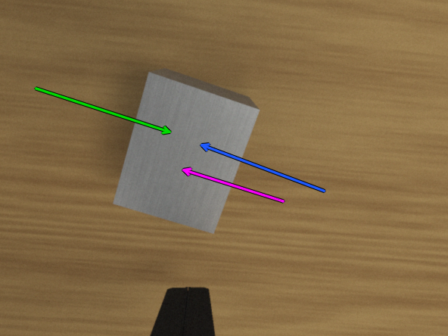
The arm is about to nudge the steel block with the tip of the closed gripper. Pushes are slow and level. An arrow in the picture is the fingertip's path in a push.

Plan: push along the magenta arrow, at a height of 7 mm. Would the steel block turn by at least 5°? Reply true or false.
true

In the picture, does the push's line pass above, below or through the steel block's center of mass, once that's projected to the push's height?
Below it

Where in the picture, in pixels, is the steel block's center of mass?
(187, 145)

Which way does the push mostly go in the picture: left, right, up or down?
left

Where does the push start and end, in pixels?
From (283, 201) to (183, 169)
